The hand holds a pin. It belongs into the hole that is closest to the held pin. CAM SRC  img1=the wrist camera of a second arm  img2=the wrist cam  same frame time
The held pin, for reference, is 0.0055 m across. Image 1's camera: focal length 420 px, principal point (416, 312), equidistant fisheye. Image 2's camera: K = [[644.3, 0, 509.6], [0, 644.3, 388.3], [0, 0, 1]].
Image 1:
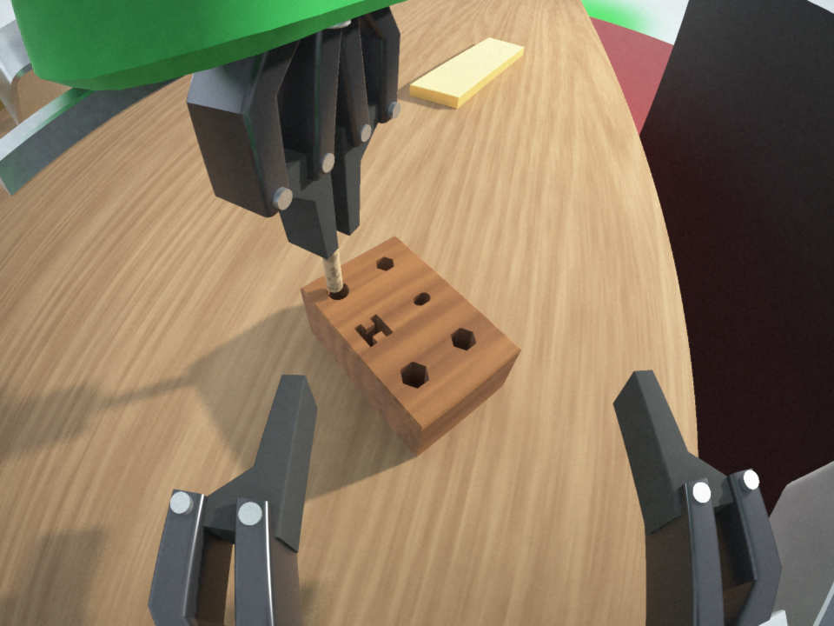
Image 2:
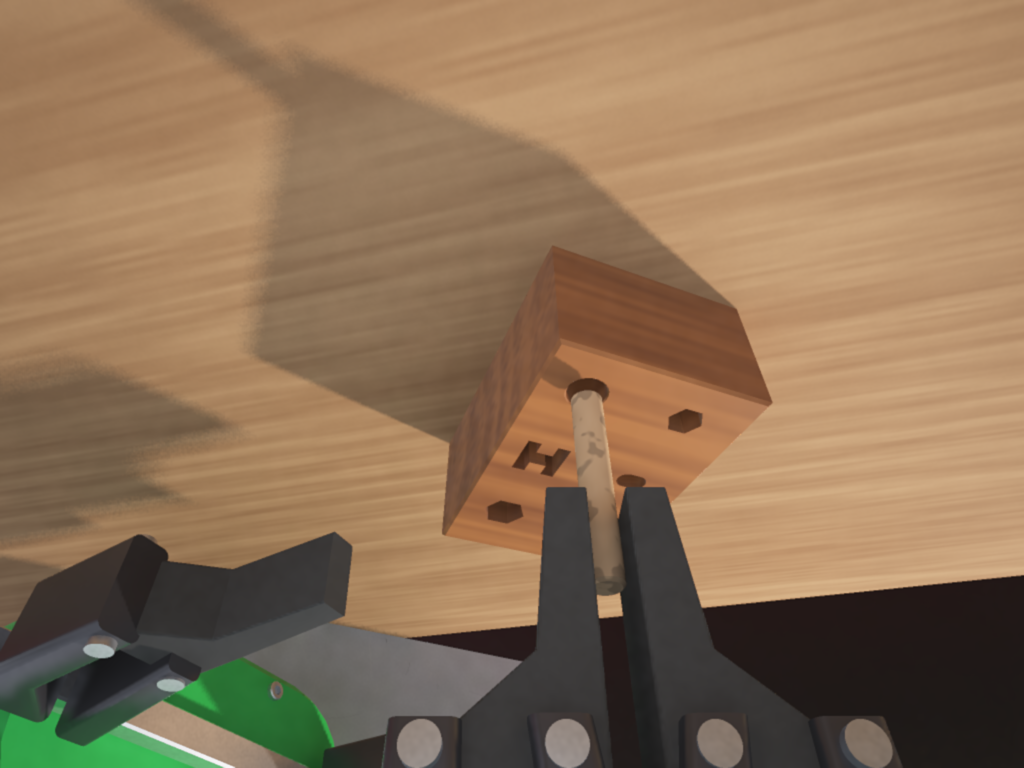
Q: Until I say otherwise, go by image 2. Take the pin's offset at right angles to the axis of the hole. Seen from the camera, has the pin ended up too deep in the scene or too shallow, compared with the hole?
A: Too shallow

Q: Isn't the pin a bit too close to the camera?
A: Yes

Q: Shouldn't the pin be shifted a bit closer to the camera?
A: No
